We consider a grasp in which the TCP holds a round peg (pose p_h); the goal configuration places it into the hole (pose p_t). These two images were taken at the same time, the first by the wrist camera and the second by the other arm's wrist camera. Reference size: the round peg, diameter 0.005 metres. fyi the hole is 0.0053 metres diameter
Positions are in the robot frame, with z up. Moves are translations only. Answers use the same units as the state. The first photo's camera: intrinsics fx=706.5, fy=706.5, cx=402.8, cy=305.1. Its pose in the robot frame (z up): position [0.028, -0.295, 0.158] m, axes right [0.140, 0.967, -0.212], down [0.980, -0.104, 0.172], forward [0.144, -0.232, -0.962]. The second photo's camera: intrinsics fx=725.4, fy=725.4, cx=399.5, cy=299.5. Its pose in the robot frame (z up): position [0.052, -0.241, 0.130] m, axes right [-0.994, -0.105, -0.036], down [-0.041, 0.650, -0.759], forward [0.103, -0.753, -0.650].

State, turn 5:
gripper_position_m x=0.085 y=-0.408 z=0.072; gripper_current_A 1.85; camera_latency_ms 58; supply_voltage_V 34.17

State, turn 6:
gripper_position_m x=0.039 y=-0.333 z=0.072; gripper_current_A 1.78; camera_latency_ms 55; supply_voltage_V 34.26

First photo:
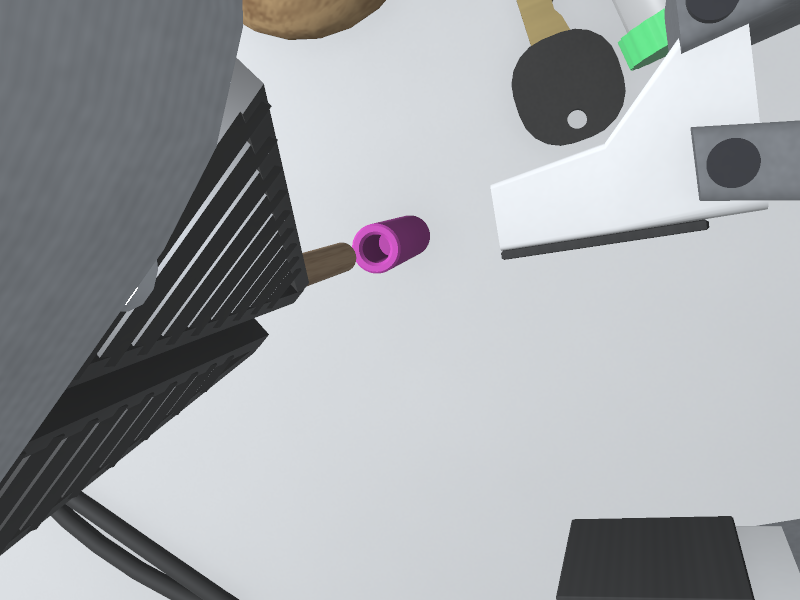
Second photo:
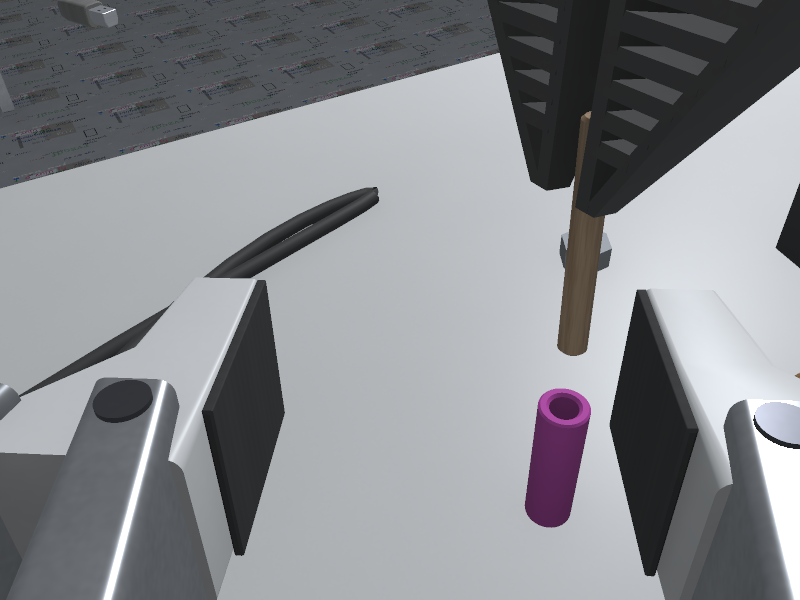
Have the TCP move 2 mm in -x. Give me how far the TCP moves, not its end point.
x=-0.002 y=0.000 z=0.000

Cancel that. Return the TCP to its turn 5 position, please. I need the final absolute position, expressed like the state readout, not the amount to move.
x=0.085 y=-0.408 z=0.072

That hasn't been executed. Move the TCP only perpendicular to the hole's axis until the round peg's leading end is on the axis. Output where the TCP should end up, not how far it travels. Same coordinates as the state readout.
x=0.039 y=-0.330 z=0.072
